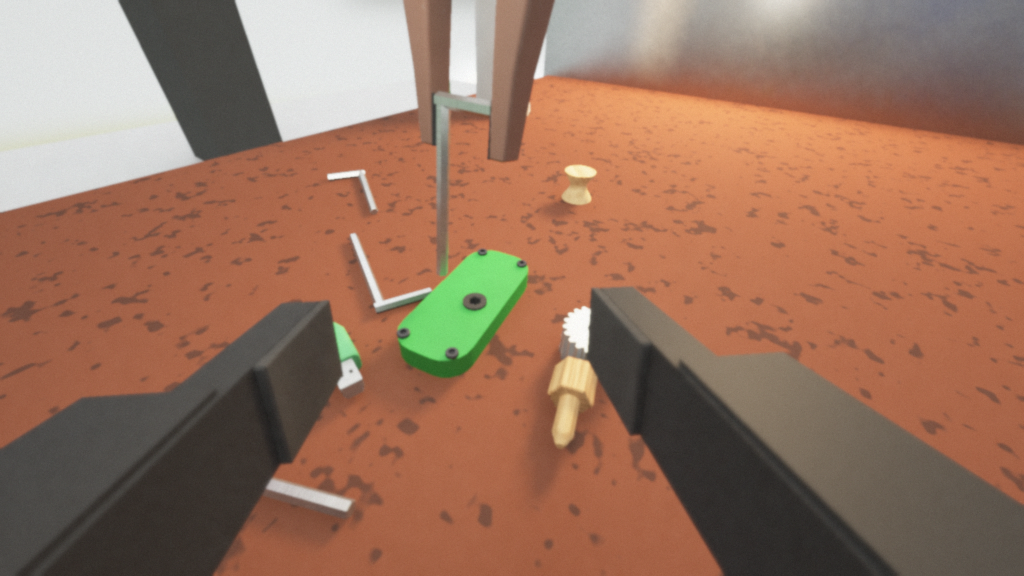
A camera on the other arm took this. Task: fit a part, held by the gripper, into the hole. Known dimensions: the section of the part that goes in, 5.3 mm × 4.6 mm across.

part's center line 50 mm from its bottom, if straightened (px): [431, 166]
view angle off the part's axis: 60 degrees
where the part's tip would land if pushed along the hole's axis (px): [443, 289]
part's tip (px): [442, 273]
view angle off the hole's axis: 49 degrees
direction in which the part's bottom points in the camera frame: [-0.10, 0.86, 0.51]
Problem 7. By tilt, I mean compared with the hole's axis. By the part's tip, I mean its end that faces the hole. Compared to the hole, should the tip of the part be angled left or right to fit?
Right.
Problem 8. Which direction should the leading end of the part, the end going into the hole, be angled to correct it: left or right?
right
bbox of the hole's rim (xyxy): [469, 296, 480, 304]
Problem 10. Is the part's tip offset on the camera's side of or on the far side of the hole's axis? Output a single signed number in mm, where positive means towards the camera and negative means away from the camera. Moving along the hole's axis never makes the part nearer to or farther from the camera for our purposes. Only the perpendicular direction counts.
-9.6
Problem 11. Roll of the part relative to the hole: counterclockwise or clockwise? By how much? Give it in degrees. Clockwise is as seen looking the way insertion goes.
Can't tell exactly from this view: probably between 40 degrees clockwise and 9 degrees clockwise. A closer look or another angle would help.
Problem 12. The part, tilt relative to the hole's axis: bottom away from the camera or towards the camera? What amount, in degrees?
towards, 7 degrees
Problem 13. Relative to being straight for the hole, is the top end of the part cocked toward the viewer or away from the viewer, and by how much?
Away from the viewer, 7°
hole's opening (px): [474, 300]
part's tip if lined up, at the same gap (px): [474, 285]
